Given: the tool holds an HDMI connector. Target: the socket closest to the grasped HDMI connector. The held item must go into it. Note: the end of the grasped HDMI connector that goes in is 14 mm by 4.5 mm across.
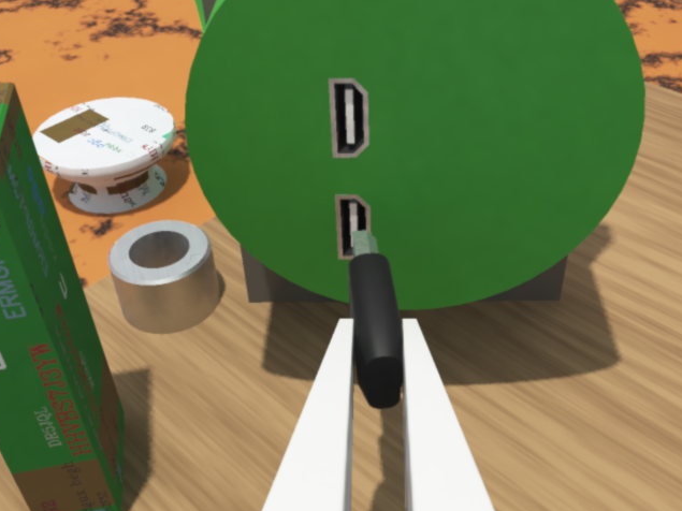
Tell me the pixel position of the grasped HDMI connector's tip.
(364, 259)
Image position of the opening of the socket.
(353, 228)
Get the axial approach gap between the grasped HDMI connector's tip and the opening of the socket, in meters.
0.008 m
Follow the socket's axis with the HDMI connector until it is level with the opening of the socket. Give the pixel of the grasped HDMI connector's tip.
(365, 232)
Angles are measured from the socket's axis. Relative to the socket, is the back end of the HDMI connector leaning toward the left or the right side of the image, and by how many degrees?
Toward the right side, 5.9 degrees
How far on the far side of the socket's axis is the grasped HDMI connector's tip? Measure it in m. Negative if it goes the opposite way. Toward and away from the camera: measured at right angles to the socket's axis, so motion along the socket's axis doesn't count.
0.001
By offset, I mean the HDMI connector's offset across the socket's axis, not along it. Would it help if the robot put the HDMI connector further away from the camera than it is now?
No
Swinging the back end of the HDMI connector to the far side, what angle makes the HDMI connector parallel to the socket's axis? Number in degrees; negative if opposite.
3.2
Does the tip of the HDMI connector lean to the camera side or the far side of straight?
It leans to the far side, by 3.2°.
